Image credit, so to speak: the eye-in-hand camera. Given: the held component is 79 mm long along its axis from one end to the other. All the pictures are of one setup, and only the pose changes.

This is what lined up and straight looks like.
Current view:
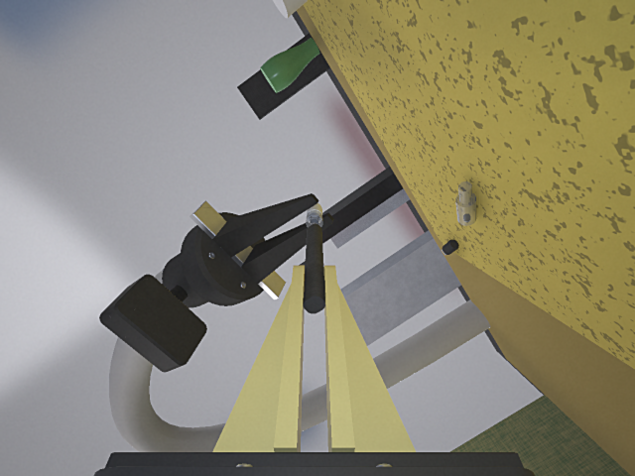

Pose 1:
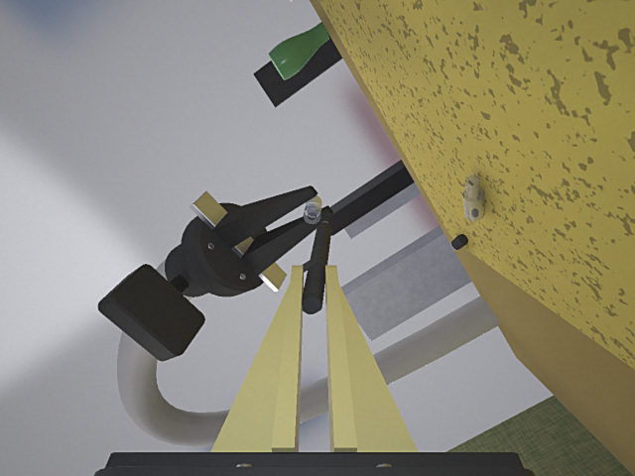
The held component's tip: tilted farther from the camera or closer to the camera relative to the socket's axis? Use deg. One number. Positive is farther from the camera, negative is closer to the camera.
0
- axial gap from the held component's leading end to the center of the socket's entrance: 1.4 mm

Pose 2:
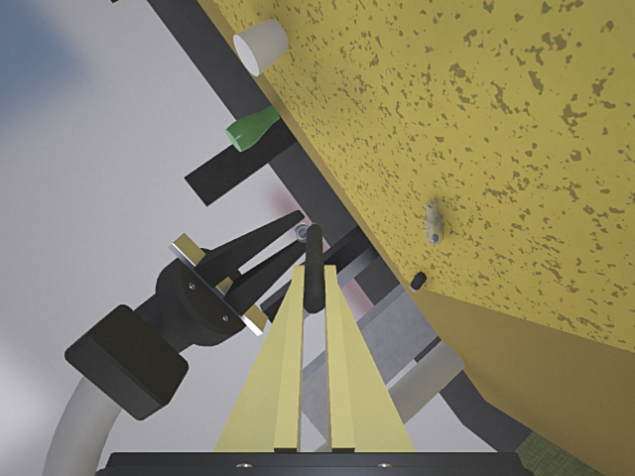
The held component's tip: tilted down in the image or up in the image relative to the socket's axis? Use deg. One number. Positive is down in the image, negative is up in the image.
-14
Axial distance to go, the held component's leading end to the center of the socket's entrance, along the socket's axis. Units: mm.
Can't tell exactly when looking along the axis: probably 0 to 16 mm. A side view would help.
